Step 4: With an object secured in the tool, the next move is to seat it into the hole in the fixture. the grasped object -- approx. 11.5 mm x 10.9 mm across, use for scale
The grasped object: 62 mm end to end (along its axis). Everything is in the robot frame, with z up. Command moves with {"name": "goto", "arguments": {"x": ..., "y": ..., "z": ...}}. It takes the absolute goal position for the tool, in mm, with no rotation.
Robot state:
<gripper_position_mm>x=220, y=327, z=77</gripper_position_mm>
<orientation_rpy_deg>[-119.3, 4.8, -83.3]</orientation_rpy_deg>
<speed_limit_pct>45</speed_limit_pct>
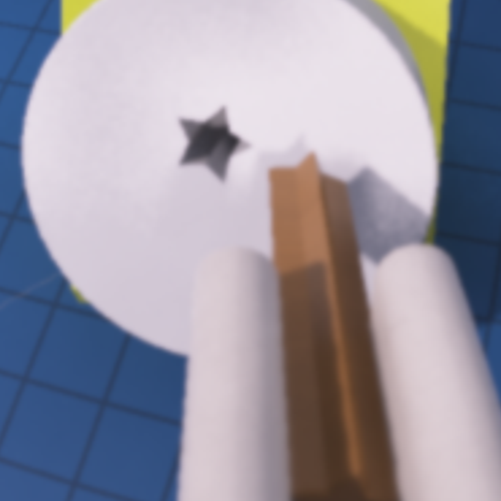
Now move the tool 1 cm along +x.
{"name": "goto", "arguments": {"x": 230, "y": 327, "z": 77}}
